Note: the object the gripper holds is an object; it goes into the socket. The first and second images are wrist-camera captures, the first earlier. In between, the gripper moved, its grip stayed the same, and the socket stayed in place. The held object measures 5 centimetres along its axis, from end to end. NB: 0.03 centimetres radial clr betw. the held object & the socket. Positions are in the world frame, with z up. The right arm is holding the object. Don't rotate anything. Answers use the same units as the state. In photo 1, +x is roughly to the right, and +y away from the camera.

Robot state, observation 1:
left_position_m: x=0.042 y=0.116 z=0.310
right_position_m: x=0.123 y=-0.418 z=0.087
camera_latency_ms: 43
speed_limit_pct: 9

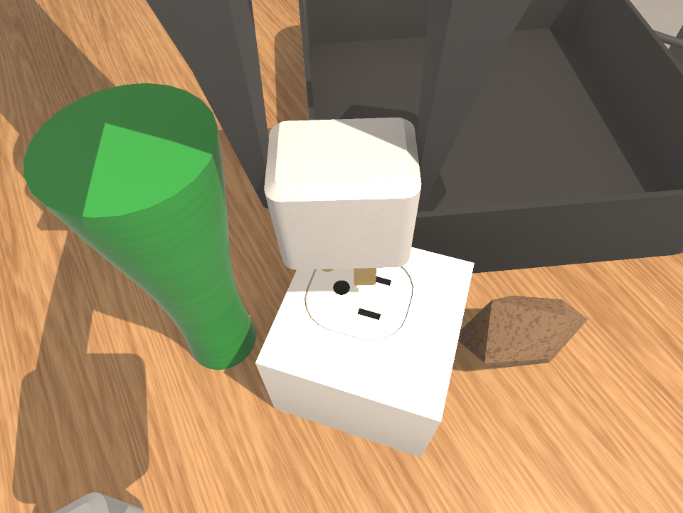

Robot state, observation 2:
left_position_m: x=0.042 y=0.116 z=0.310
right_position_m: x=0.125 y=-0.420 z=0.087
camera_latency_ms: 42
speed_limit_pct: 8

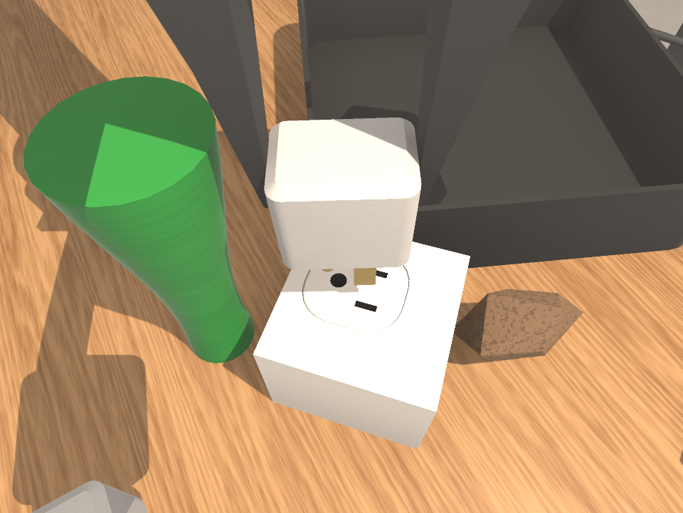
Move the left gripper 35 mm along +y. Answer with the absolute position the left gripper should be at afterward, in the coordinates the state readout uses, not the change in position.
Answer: x=0.042 y=0.151 z=0.310

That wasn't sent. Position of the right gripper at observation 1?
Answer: x=0.123 y=-0.418 z=0.087
